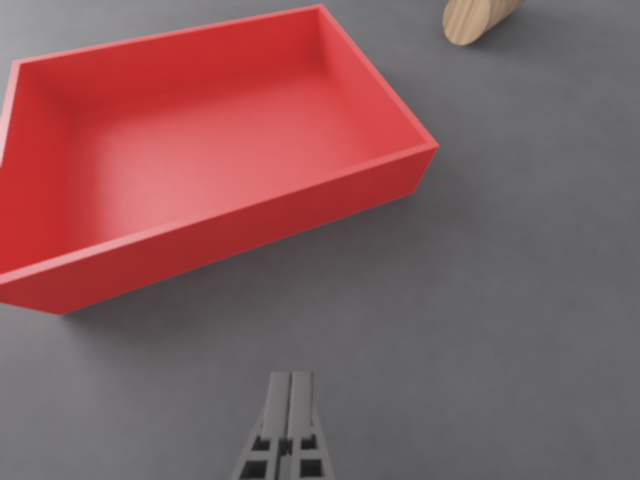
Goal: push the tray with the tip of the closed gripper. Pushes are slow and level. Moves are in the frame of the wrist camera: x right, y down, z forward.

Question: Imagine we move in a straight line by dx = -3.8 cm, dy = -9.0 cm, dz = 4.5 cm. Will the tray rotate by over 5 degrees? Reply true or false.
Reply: false

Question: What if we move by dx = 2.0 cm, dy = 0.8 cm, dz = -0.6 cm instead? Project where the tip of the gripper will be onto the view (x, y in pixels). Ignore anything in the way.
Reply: (351, 412)

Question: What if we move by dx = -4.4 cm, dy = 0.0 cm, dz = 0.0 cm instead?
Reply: (172, 379)
